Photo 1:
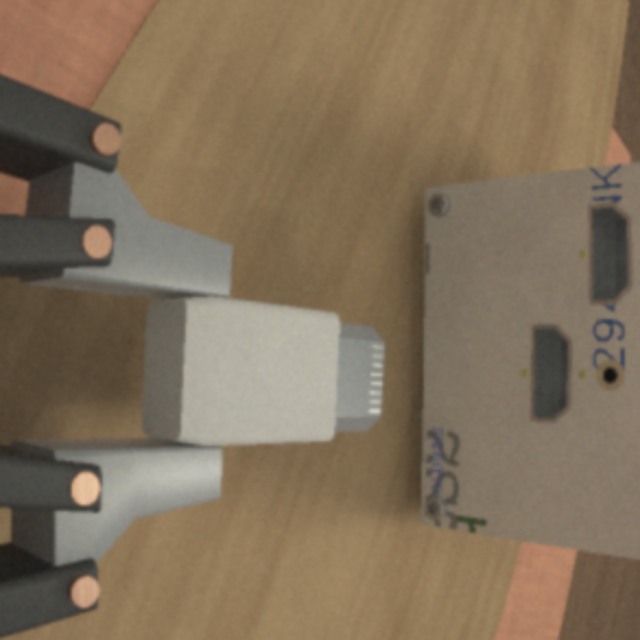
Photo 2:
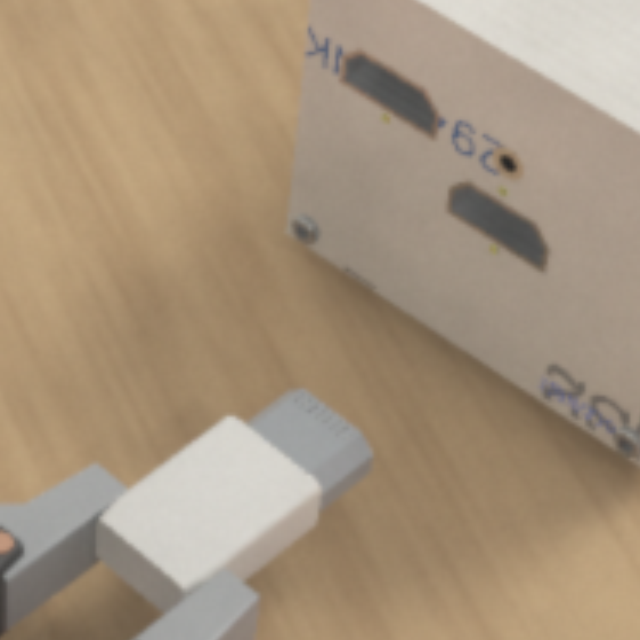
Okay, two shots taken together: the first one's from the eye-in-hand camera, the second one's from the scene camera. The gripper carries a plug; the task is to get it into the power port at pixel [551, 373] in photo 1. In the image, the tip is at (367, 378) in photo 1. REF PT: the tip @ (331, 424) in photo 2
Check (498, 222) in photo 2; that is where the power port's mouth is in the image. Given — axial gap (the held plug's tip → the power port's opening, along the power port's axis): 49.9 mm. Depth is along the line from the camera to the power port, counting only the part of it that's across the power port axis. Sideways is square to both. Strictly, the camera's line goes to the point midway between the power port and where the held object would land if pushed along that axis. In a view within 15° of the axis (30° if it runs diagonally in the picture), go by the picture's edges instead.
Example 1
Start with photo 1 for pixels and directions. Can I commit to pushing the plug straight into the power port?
Not yet. Swing the plug's tail end 3.0° toward the bottom of the picture, pivoting on its tip. Shift the plug 18.1 mm nearer to the camera. Then slide it straight in.
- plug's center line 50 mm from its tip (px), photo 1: (170, 369)
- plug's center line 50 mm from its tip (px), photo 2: (145, 567)
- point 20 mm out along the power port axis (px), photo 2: (435, 275)
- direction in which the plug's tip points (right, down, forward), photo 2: [0.71, -0.45, 0.55]
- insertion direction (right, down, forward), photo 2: [0.67, -0.48, 0.57]
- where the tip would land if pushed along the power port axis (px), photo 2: (490, 288)
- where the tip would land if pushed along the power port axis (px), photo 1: (489, 374)
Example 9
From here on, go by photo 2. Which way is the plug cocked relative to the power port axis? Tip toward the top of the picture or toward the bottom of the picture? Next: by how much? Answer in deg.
down, 2.7°
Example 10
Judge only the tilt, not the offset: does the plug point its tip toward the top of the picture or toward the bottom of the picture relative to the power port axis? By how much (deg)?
down, 2.7°
